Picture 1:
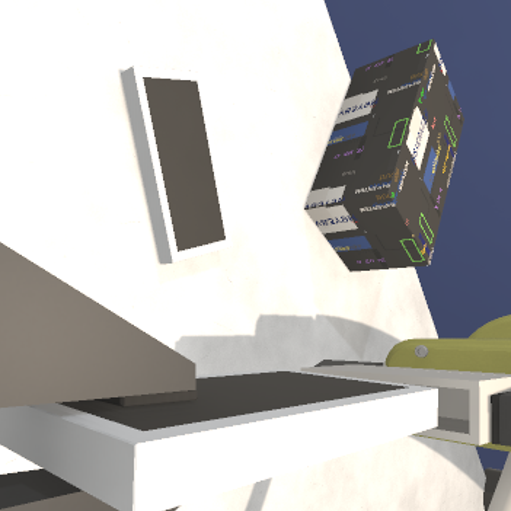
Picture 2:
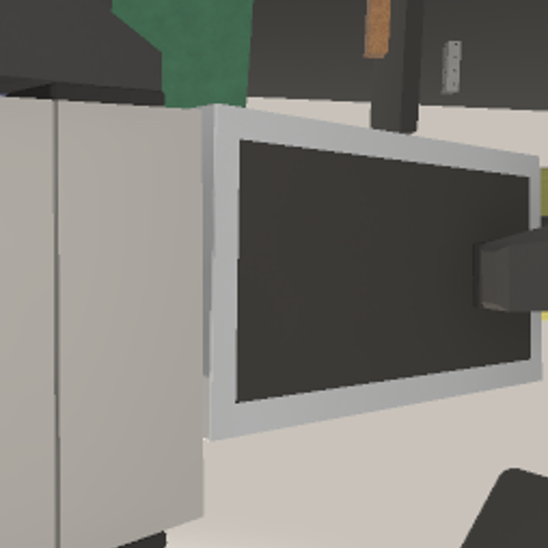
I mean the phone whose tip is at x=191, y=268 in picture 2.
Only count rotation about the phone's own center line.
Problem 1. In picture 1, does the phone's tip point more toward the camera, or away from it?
away
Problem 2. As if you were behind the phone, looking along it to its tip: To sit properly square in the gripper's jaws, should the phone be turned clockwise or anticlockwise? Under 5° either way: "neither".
neither
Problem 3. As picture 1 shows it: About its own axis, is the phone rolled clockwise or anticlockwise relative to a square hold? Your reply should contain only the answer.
clockwise
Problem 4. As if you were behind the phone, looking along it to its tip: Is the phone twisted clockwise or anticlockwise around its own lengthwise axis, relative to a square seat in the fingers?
clockwise
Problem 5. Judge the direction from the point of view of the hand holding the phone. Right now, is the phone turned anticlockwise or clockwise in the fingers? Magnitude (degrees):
clockwise, 3°
